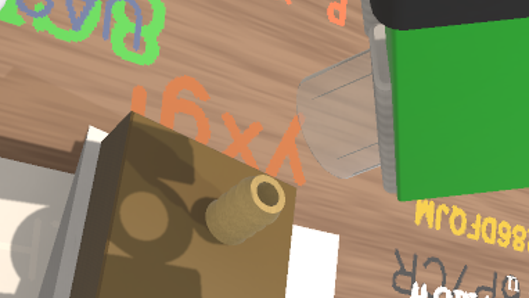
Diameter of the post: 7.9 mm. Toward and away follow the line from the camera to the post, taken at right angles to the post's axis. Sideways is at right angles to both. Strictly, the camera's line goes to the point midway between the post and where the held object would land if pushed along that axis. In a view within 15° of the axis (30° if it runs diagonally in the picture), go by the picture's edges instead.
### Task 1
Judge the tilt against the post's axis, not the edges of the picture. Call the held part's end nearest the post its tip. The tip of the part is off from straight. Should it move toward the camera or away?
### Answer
away
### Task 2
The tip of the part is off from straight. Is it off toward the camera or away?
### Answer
toward
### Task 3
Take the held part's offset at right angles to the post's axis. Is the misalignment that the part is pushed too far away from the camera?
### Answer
No
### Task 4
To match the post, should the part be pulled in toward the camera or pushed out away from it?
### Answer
Pushed out
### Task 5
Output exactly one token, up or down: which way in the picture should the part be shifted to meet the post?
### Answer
down
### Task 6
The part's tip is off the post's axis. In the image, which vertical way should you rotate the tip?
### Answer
Down
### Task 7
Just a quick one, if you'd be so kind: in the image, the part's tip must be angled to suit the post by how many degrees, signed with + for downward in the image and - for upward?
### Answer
+11°
